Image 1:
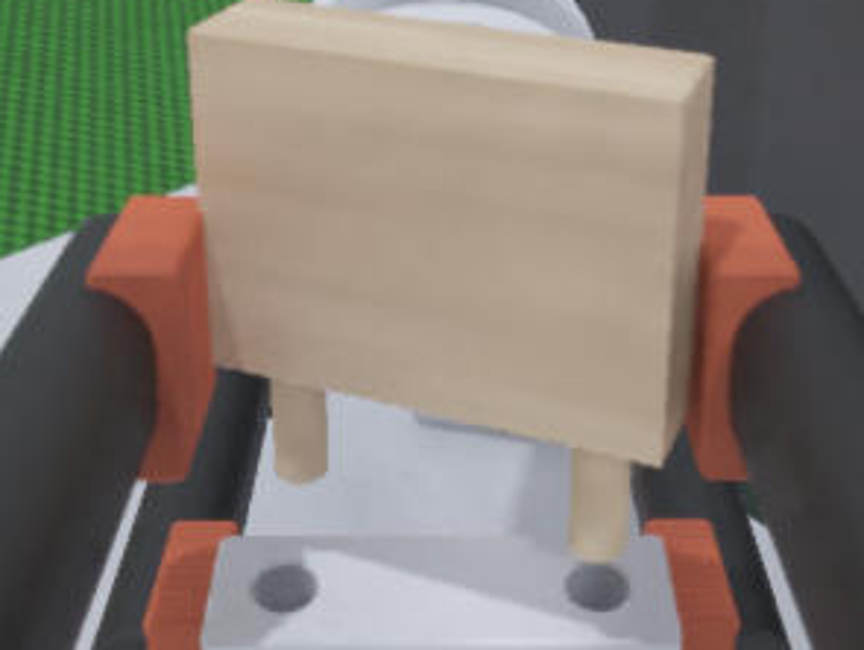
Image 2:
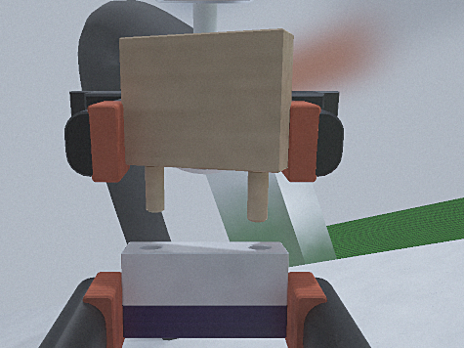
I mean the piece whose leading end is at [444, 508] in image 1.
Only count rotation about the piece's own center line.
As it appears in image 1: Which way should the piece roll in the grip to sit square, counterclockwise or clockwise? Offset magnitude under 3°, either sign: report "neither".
Counterclockwise
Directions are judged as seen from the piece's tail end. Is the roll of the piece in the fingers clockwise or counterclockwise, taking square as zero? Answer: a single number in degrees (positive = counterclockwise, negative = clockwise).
-22
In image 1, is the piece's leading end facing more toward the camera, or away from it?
Away
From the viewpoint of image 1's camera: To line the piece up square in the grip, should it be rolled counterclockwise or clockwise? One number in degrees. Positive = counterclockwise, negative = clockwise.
+22
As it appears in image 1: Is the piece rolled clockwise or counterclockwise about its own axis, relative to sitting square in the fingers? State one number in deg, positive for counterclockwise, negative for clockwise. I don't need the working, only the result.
-22
